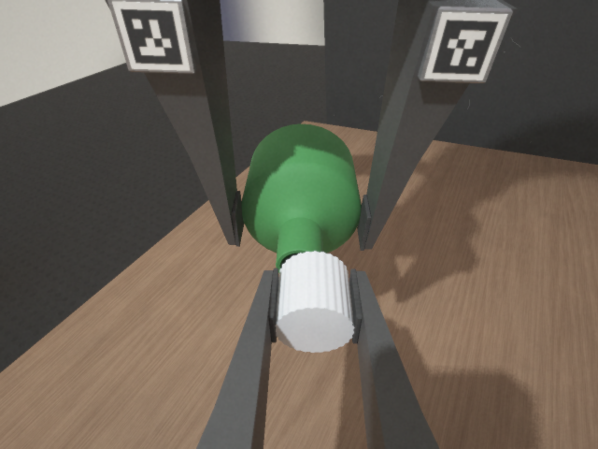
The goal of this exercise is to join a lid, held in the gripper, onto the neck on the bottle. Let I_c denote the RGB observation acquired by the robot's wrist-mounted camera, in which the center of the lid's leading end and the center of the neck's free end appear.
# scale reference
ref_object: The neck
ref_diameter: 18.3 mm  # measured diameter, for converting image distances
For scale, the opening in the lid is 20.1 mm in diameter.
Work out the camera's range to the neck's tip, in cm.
13.4 cm
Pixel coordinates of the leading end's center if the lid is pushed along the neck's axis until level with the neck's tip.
[313, 267]
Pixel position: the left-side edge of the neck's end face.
[275, 266]
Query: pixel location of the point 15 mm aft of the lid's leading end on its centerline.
[314, 309]
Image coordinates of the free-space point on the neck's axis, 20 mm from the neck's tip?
[298, 310]
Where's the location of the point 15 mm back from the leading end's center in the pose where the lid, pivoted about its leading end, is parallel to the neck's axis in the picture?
[314, 309]
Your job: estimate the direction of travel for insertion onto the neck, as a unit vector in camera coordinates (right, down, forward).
[0.02, -0.65, 0.76]
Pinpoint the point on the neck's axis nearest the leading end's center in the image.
[299, 275]
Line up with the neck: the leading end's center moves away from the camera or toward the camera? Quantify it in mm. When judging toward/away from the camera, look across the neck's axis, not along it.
0.1 mm toward
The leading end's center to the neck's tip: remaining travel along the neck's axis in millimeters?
4.4 mm
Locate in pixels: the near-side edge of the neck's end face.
[299, 249]
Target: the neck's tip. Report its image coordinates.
[299, 266]
